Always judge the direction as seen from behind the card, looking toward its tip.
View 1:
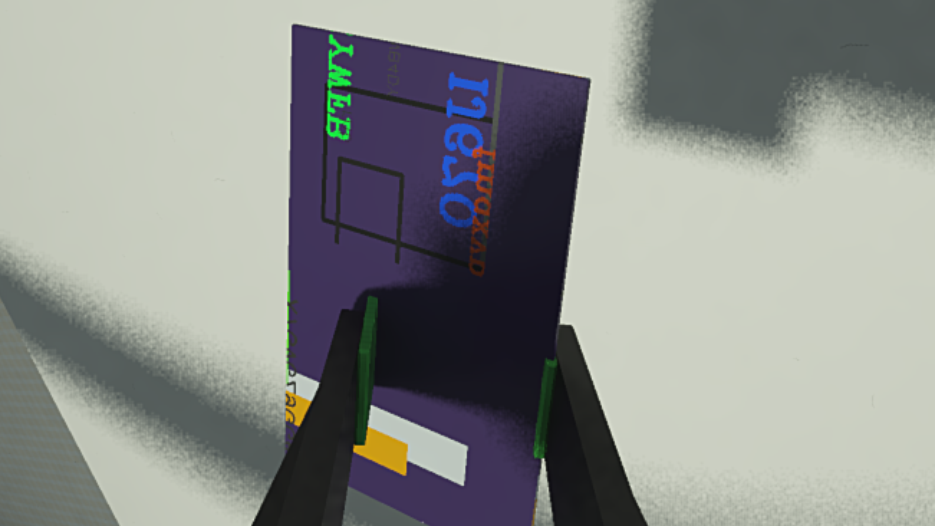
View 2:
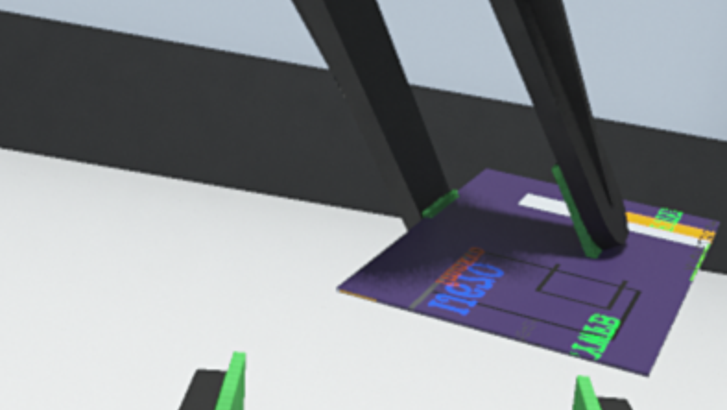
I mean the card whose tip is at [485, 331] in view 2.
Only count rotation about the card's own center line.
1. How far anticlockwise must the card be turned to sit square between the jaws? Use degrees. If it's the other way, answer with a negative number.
-32
